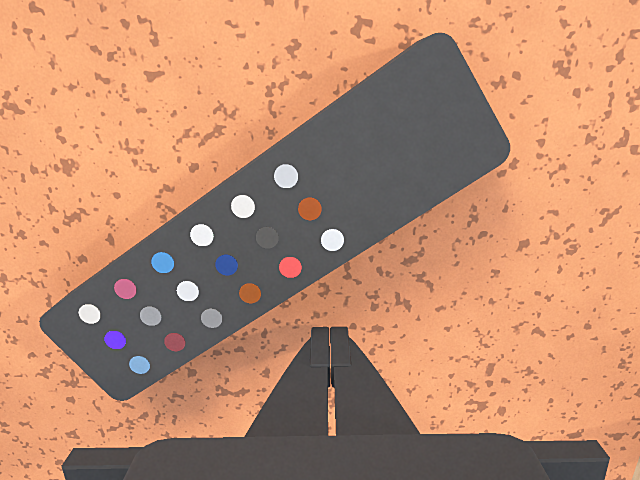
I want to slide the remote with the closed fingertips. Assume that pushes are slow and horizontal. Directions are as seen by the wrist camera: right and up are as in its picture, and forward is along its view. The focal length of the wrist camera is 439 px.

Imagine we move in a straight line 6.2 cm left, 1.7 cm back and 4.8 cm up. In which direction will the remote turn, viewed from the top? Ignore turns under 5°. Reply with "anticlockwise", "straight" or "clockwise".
clockwise
